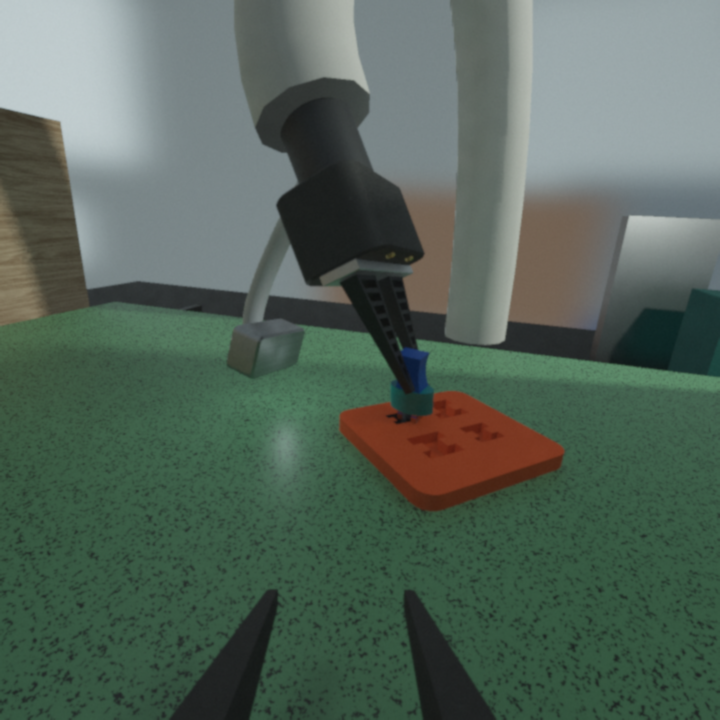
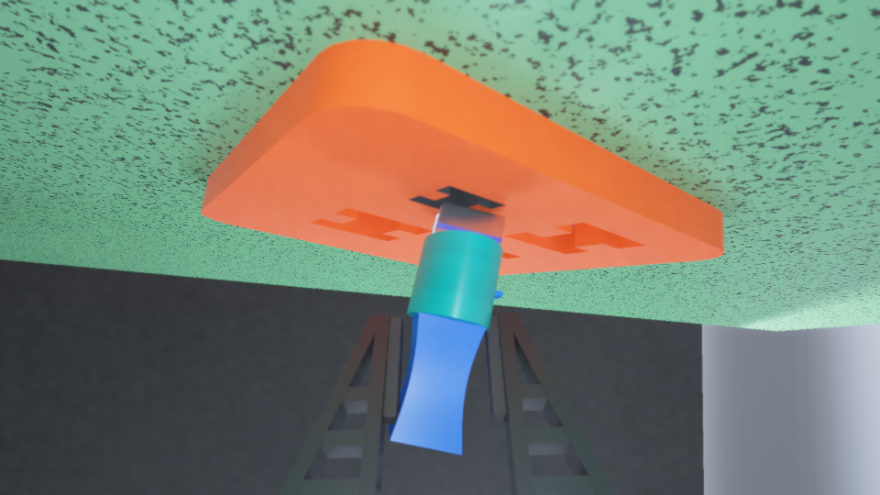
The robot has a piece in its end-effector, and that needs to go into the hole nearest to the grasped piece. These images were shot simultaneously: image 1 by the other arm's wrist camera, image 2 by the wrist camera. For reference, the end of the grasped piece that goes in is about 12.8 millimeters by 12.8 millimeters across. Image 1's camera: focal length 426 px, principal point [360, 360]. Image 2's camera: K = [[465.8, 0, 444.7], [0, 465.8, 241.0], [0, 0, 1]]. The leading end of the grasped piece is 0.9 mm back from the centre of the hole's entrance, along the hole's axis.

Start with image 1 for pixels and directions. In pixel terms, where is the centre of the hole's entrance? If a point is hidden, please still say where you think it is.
[399, 417]
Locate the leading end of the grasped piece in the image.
[411, 417]
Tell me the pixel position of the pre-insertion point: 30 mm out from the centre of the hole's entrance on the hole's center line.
[403, 373]
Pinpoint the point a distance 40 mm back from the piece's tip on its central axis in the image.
[412, 359]
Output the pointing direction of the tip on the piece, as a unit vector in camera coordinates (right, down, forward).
[0.02, 0.92, 0.40]
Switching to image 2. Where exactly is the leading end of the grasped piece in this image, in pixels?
[468, 217]
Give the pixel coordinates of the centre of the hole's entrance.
[456, 202]
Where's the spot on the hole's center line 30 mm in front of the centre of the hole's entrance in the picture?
[439, 359]
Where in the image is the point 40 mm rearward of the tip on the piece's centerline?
[426, 415]
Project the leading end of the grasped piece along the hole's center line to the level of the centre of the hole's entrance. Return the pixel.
[469, 212]
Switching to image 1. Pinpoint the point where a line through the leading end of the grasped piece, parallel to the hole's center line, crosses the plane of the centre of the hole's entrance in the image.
[410, 418]
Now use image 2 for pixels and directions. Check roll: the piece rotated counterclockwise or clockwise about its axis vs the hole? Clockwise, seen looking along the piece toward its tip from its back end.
counterclockwise
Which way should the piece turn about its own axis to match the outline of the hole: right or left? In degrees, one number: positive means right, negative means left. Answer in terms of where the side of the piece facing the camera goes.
29
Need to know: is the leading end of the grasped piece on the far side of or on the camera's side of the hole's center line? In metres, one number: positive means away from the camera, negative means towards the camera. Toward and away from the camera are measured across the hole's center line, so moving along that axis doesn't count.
0.0065
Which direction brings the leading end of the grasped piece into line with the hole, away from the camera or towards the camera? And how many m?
towards, 0.0065 m
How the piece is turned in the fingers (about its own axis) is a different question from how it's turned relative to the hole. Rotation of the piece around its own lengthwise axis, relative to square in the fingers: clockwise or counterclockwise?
clockwise
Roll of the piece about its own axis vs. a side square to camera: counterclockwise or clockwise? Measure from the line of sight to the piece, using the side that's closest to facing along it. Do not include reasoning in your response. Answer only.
clockwise
